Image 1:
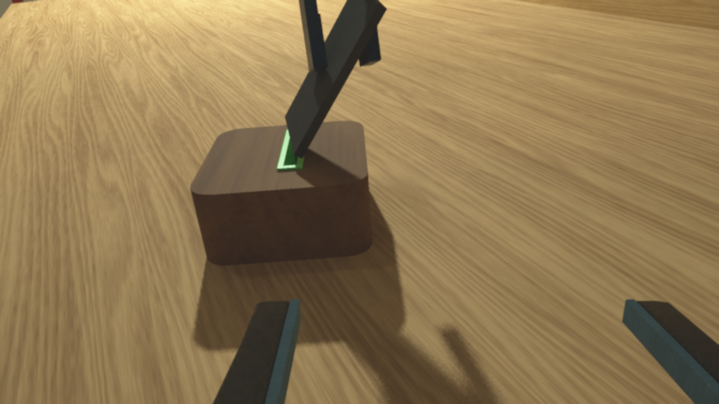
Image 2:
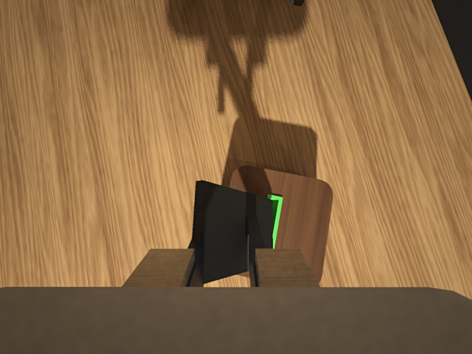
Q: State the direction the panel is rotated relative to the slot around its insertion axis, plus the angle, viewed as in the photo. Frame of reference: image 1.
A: counterclockwise, 11.5°
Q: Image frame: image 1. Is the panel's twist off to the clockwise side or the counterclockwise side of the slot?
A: counterclockwise
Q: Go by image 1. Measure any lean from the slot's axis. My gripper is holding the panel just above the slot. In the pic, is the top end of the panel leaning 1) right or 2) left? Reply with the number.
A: 1
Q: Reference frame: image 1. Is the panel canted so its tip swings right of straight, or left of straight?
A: Left
